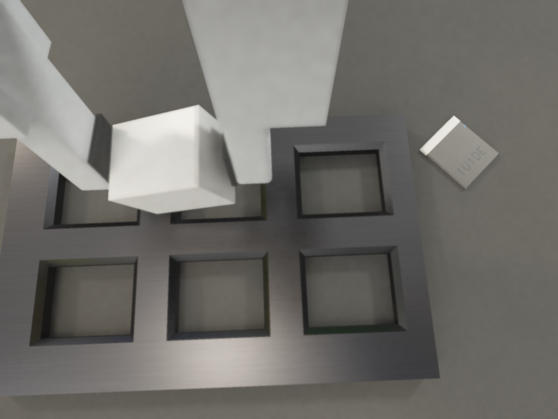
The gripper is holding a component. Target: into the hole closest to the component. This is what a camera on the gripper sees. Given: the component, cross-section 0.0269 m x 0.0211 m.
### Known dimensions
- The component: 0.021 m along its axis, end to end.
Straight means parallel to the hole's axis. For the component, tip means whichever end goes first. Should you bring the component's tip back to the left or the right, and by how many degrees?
The left, 19°

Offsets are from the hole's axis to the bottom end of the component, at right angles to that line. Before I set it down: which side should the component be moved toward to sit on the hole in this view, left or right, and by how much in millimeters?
Right, 4.2 millimeters

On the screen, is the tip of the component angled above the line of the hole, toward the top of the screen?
Yes

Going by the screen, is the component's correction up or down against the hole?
The correction is up on the screen.

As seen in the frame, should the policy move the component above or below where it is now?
Above

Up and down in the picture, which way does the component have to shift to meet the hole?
Up
